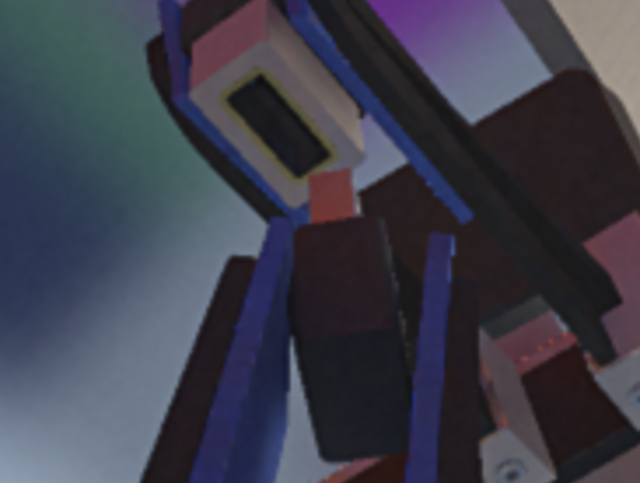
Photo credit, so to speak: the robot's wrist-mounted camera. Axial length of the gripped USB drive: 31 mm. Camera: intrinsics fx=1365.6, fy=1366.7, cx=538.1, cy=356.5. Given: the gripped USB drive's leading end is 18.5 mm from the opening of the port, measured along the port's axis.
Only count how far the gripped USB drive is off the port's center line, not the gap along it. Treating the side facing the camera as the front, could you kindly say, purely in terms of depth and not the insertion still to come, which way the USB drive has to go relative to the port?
Toward the front

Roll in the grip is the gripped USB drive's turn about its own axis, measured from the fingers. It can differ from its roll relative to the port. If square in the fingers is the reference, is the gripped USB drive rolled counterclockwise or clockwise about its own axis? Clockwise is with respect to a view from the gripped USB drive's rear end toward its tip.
counterclockwise

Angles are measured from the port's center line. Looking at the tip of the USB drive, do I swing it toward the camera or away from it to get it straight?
Toward

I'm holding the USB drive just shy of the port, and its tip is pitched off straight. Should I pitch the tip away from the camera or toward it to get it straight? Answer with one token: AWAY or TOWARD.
TOWARD

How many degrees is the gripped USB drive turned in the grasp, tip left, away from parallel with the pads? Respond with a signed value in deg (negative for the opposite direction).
8

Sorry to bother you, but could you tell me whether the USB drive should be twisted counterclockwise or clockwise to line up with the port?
Counterclockwise

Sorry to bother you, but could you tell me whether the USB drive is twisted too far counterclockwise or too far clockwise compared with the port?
Clockwise

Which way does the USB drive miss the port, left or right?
right

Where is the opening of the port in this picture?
[279, 127]

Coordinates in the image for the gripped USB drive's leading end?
[340, 222]

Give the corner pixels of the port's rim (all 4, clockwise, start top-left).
[223, 98], [261, 71], [333, 155], [297, 180]

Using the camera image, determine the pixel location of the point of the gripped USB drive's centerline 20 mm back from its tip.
[350, 327]

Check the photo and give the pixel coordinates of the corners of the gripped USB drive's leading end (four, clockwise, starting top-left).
[306, 173], [351, 166], [371, 269], [328, 276]

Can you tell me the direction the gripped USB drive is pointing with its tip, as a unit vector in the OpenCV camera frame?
[-0.17, -0.55, 0.82]

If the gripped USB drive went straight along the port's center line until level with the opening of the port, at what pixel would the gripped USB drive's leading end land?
[330, 140]
